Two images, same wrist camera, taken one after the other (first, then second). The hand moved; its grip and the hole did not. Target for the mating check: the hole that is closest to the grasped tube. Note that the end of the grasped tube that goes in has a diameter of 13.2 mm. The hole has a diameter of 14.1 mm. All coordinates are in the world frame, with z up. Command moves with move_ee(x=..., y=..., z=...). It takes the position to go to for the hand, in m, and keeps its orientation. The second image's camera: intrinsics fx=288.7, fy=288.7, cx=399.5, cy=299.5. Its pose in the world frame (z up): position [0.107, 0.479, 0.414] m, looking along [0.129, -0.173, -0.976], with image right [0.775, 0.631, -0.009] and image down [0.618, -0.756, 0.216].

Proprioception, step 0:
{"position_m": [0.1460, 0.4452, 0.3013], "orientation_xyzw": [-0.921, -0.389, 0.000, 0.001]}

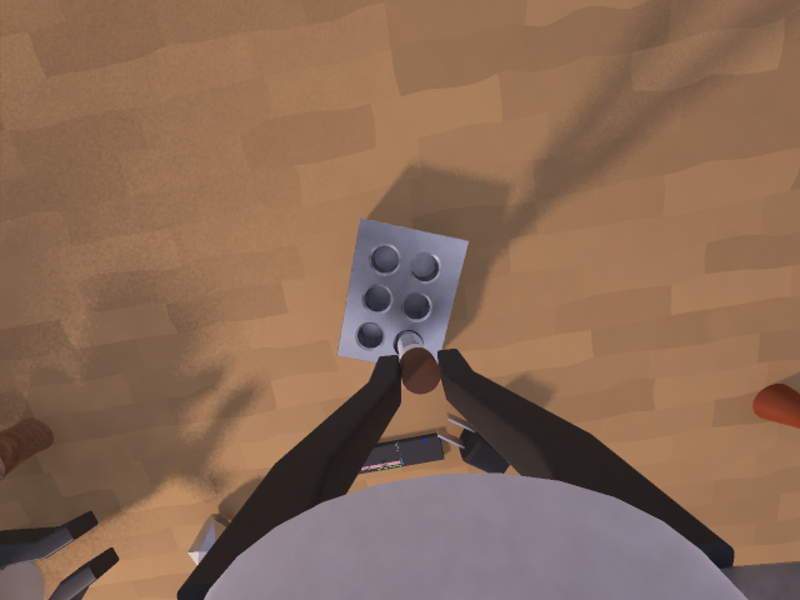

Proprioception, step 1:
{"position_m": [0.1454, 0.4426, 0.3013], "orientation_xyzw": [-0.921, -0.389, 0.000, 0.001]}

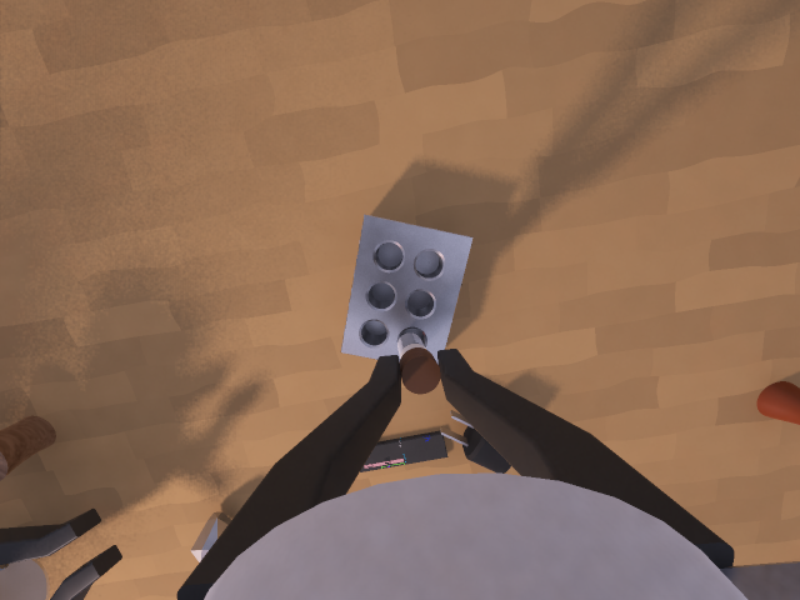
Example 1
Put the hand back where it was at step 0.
move_ee(x=0.1460, y=0.4452, z=0.3013)
